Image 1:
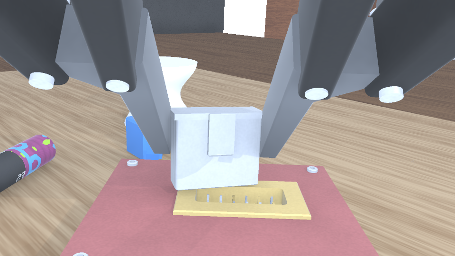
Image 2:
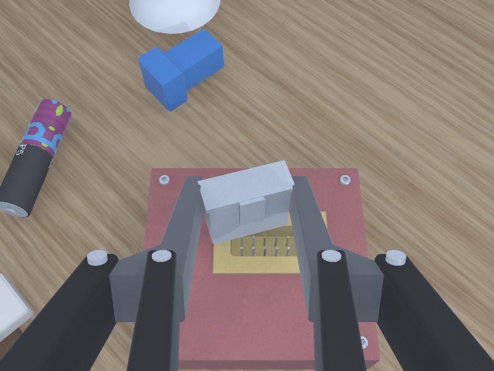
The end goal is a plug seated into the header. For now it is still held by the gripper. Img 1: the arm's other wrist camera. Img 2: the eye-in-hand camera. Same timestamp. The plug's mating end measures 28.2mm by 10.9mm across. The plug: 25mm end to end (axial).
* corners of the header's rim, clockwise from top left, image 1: (196,185), (282,188), (288,204), (194,201)
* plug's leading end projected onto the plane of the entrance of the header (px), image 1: (213,184)
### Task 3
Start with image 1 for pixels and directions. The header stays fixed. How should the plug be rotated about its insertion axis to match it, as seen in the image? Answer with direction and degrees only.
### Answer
clockwise 16 degrees
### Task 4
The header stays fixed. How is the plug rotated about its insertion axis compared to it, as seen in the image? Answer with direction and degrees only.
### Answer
counterclockwise 16 degrees
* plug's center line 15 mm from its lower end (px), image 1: (215,139)
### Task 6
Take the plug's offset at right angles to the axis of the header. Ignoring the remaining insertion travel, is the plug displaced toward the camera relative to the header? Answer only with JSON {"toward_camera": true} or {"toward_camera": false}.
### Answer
{"toward_camera": false}
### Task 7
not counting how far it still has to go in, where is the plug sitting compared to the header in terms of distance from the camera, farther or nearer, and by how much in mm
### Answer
farther, 7 mm
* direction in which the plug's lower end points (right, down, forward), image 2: [0.00, 0.54, 0.84]
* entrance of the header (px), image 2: (271,240)
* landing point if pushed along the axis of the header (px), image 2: (246,223)
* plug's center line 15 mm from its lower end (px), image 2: (246,200)
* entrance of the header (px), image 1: (240,194)
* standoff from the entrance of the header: 1 mm
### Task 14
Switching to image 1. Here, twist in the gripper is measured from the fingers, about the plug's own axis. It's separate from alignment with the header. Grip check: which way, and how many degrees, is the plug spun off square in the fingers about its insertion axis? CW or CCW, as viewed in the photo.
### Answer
CCW 16°
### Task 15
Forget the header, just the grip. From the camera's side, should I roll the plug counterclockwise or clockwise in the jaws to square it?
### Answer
clockwise
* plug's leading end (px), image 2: (246,222)
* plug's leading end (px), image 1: (214,182)
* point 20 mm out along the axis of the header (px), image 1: (244,136)
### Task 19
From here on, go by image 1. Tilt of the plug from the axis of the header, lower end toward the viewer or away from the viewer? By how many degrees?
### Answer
5 degrees toward
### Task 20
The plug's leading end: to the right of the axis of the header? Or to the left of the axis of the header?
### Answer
left
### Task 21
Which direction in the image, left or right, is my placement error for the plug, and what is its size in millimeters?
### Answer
Left, 9 mm
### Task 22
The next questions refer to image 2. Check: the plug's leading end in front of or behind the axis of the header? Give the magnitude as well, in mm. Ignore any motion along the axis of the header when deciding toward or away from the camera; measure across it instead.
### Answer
6 mm behind
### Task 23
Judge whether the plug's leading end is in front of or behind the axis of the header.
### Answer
behind
